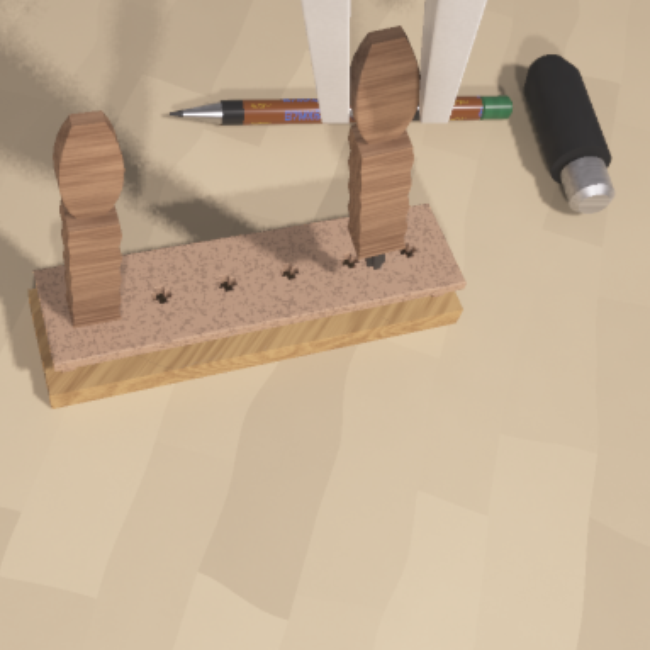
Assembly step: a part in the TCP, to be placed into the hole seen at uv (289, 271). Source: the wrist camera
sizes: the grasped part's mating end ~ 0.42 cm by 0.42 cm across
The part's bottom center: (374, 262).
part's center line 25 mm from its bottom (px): (378, 200)
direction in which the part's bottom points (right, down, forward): [0.02, 0.50, 0.86]
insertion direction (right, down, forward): [-0.17, 0.55, 0.82]
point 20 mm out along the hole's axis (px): (302, 221)
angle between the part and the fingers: 0°
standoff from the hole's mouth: 1.3 cm
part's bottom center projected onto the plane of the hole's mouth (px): (363, 292)
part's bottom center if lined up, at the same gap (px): (297, 239)
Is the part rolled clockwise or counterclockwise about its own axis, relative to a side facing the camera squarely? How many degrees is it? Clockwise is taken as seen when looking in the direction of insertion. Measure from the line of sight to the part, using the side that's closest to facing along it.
Hard to tell from this view: probably between 15° counterclockwise and 43° counterclockwise. I'd look again from closer, or from another side.
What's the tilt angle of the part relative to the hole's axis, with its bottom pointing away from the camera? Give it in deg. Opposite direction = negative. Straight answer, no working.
6
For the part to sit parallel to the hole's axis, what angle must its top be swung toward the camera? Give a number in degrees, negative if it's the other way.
-6
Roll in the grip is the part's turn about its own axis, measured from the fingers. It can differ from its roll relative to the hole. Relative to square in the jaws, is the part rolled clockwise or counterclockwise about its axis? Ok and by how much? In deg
Unclear from this view: somewhere between 1° clockwise and 28° counterclockwise. A closer look or another angle would help.
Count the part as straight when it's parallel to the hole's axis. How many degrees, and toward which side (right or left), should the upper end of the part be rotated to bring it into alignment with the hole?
10° to the right
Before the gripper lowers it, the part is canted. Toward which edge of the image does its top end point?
Left
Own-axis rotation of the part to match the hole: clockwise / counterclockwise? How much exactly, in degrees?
Unclear from this view: probably between 20° clockwise and 9° counterclockwise. I'd look again from closer, or from another side.
